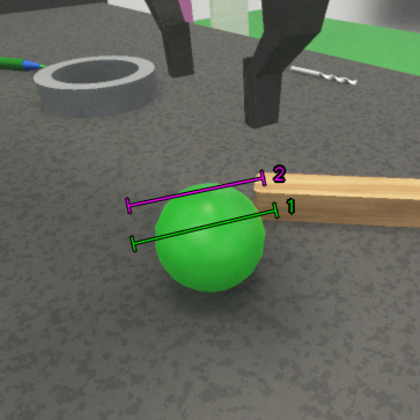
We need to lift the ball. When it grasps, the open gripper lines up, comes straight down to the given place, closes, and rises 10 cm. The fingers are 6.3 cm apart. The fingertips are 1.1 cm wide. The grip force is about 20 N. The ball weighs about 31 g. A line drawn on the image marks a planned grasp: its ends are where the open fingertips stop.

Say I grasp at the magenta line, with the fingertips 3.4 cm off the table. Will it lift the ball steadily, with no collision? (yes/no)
no
